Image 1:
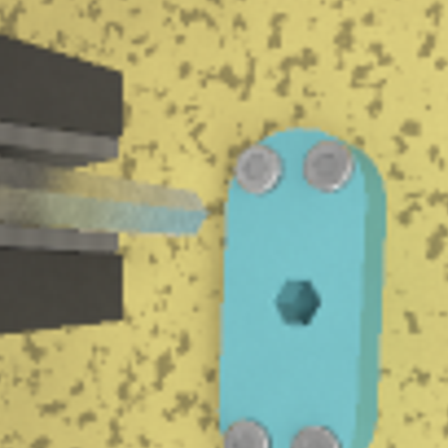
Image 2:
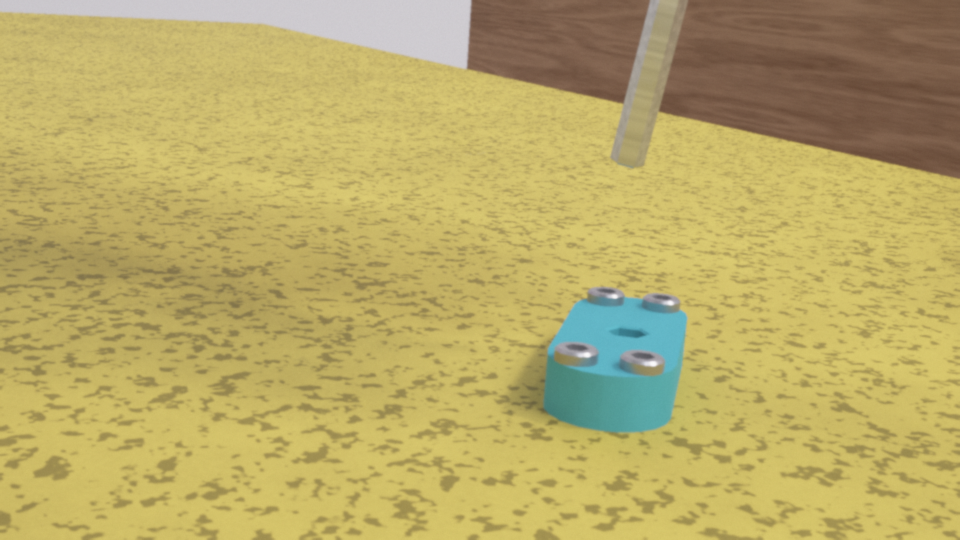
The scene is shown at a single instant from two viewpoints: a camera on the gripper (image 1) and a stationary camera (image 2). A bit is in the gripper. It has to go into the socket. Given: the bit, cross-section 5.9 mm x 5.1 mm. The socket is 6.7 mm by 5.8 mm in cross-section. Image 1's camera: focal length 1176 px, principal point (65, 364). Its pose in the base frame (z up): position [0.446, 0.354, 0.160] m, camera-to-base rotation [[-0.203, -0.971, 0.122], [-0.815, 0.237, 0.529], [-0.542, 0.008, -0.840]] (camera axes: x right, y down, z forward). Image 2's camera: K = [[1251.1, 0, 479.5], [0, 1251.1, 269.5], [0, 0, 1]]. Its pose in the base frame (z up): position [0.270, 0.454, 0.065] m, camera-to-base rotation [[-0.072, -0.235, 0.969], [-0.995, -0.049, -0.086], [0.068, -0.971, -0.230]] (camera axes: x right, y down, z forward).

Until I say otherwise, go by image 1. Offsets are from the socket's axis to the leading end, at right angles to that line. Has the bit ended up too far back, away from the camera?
Yes
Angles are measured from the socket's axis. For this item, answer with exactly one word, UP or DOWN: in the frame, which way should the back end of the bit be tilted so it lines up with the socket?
UP
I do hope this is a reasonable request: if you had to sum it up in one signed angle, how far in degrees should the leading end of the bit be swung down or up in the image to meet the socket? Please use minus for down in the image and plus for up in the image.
-2°
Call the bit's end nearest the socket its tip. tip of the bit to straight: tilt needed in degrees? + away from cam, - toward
-10°
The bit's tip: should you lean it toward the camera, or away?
toward
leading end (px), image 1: (185, 214)
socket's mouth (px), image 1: (295, 302)
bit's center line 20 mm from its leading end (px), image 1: (125, 207)
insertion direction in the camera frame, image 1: [0.54, -0.01, 0.84]
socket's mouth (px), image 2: (627, 331)
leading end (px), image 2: (626, 163)
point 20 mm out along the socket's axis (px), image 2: (639, 213)
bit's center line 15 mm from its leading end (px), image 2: (649, 77)
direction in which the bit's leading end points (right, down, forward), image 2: [-0.21, 0.92, 0.32]
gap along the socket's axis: 26.5 mm
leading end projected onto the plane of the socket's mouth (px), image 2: (611, 315)
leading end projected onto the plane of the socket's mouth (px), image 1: (273, 233)
